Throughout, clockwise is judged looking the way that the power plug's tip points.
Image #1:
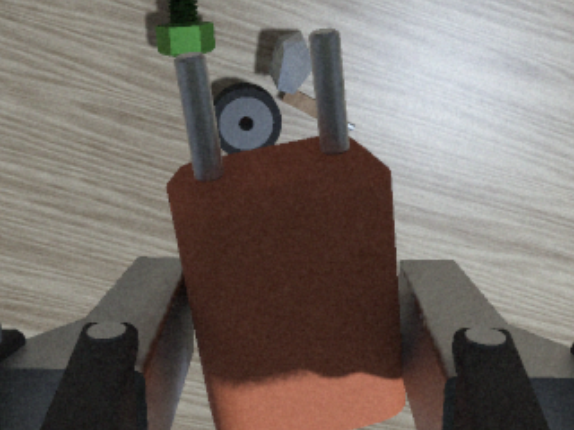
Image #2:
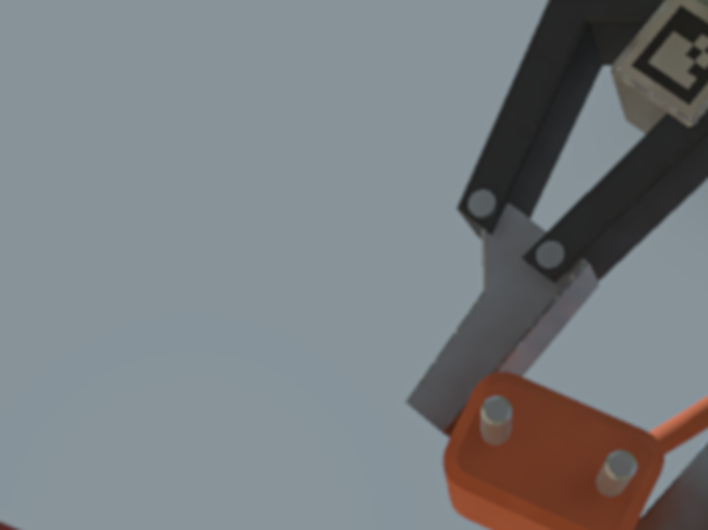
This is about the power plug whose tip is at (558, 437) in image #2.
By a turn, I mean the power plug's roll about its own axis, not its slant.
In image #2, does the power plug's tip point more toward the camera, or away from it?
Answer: toward

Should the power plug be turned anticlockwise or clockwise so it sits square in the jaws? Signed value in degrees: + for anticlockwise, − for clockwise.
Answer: 16
